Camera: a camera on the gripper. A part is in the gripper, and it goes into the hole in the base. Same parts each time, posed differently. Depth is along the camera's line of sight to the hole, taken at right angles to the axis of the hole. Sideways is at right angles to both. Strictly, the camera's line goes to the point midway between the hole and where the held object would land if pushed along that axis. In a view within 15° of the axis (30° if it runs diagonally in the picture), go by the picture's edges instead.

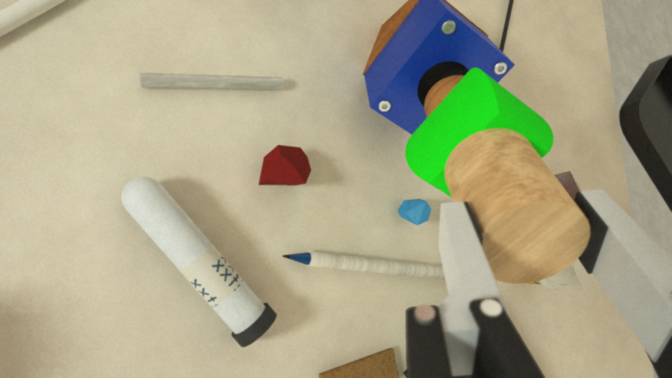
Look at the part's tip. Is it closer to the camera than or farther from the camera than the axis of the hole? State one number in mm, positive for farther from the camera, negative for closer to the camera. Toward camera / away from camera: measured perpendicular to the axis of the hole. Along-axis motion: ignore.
0.0

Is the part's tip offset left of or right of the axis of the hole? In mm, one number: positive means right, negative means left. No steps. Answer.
0.0

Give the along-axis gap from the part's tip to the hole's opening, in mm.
16.8 mm

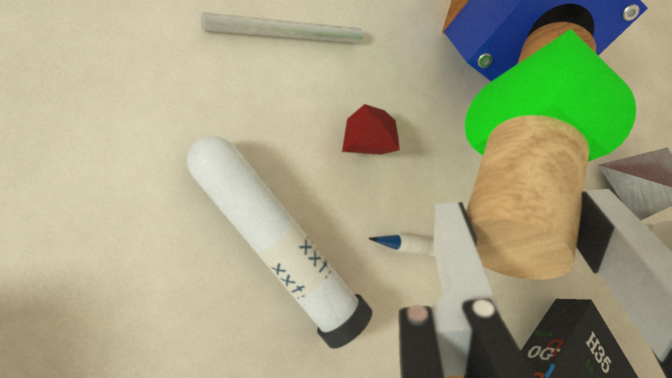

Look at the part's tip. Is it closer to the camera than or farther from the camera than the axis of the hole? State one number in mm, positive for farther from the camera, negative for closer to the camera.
-1.1

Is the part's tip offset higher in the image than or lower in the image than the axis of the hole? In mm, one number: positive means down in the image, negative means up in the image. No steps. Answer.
4.1

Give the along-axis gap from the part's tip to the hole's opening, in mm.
7.2 mm

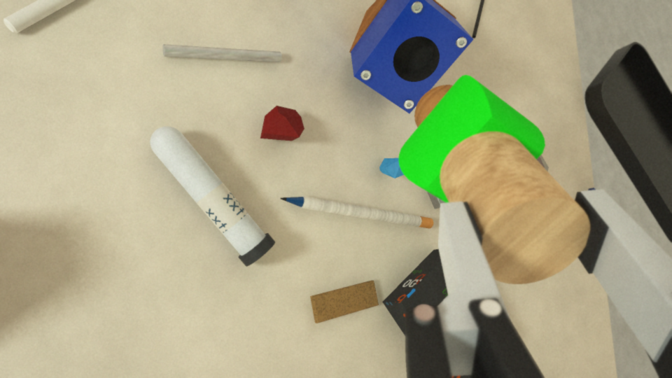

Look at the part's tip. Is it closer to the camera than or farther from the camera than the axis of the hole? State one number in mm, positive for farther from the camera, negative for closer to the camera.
2.5

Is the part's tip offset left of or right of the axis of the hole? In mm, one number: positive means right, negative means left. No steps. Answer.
0.5

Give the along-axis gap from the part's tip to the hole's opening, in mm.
69.5 mm

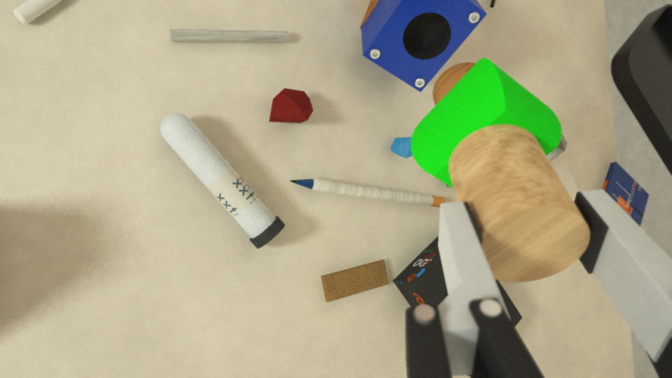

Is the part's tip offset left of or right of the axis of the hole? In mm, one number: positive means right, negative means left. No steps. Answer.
6.8

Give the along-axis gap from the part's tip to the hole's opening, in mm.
69.9 mm

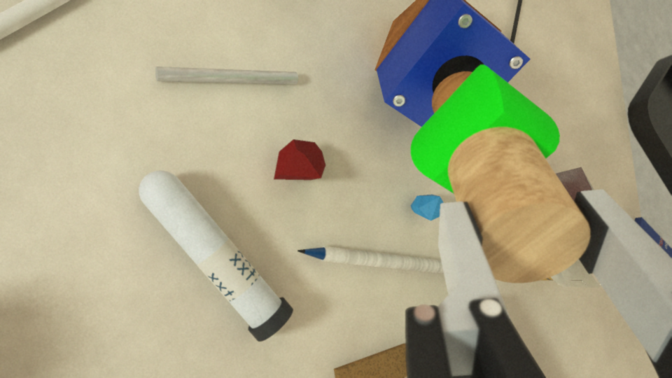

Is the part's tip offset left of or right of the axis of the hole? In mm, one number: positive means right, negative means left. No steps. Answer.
-3.6

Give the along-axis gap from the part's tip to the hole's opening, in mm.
18.0 mm

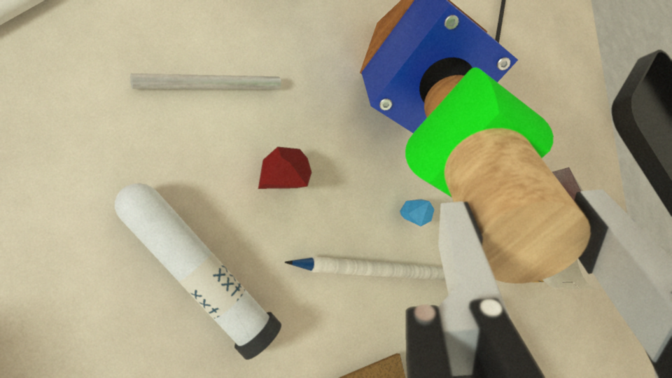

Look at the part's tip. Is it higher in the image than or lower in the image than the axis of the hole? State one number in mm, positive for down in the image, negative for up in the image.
3.6

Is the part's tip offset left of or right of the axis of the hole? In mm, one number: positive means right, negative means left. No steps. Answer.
-0.2

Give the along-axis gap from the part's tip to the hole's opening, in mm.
12.3 mm

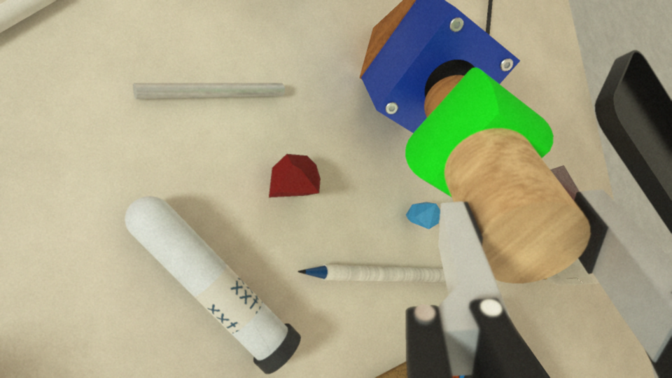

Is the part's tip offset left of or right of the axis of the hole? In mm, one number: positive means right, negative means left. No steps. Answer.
-4.4

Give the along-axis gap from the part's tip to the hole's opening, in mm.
12.5 mm
